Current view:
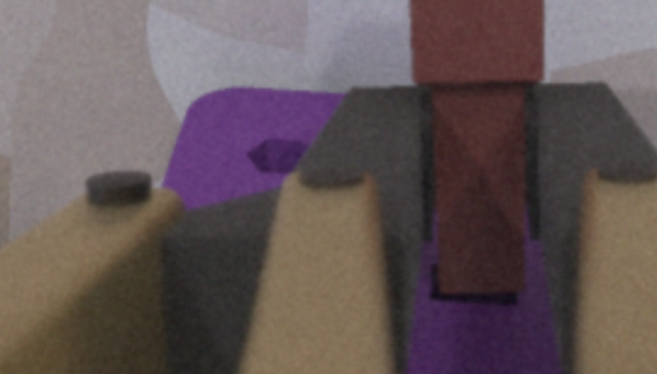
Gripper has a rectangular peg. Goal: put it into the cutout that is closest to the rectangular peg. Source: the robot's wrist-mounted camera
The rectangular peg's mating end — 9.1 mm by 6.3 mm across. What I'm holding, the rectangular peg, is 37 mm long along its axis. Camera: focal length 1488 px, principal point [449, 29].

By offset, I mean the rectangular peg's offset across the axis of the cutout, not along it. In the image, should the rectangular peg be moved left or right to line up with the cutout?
Left
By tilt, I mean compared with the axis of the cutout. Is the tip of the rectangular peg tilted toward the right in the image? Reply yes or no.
yes
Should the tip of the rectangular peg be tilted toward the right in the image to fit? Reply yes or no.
no
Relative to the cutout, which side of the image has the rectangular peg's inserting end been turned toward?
Right
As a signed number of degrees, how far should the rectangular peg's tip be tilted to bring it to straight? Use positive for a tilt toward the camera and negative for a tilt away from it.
-3°
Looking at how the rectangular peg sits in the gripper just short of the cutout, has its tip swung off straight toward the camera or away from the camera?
Its tip has swung 3° toward the camera.
